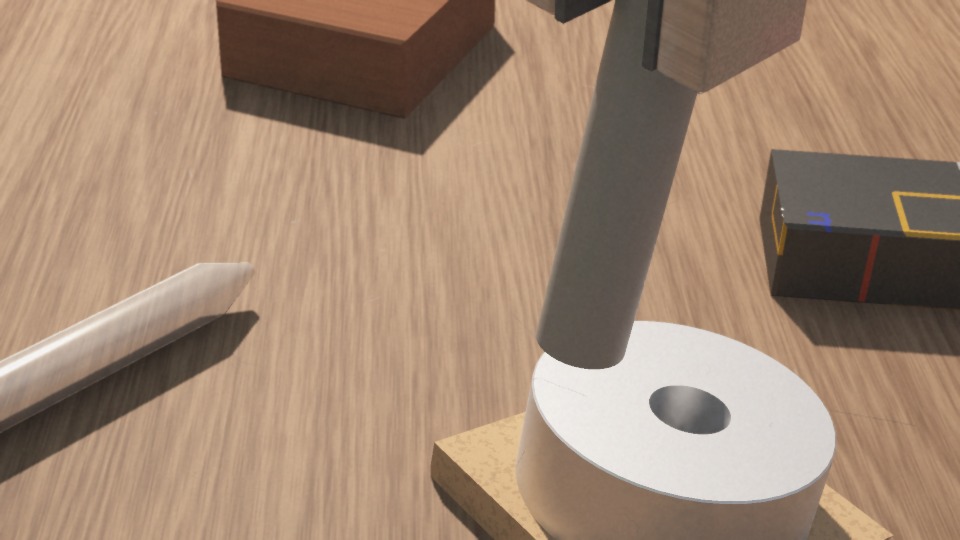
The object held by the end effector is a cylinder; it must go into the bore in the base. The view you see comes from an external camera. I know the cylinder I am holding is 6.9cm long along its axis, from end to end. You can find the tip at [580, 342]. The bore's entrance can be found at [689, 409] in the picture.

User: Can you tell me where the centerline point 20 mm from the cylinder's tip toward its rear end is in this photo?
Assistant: [609, 229]
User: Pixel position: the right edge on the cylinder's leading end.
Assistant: [624, 355]
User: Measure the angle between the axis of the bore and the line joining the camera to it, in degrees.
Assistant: 57°
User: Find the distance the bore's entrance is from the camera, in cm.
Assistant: 25.5 cm
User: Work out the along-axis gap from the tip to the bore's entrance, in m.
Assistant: 0.023 m
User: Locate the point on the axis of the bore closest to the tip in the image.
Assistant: [720, 294]
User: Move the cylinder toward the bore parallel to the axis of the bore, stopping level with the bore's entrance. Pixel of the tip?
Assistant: [554, 465]
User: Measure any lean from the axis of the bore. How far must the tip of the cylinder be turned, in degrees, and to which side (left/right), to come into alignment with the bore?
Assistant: 2 degrees, right
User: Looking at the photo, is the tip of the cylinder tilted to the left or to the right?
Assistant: To the left.
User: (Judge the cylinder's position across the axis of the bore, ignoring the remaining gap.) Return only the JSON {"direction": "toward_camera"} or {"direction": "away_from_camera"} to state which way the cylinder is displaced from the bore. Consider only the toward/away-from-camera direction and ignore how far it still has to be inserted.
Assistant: {"direction": "toward_camera"}
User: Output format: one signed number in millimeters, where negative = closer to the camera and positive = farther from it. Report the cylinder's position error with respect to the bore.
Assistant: -25
